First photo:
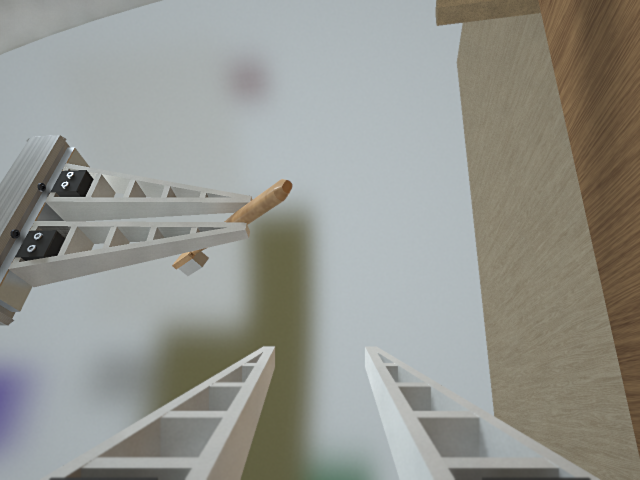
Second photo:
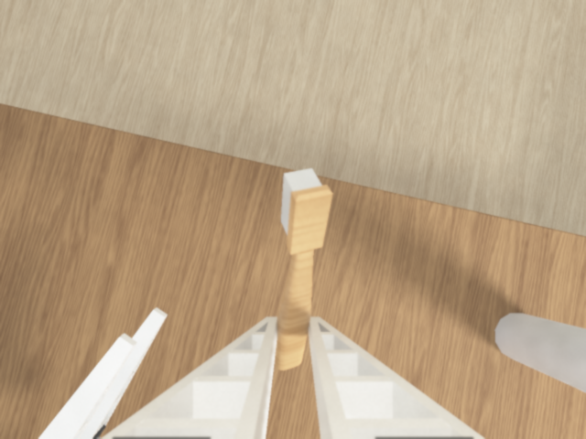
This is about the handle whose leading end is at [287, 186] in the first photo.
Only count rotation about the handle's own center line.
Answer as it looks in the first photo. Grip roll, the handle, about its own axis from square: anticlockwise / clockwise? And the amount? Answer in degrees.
20° clockwise
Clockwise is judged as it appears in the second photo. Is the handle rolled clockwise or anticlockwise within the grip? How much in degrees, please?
20° anticlockwise
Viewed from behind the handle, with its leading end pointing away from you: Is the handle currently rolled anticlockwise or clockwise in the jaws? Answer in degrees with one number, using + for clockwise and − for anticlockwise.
-20
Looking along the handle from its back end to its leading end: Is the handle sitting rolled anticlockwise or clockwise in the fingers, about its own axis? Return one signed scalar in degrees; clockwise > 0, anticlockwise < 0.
-20
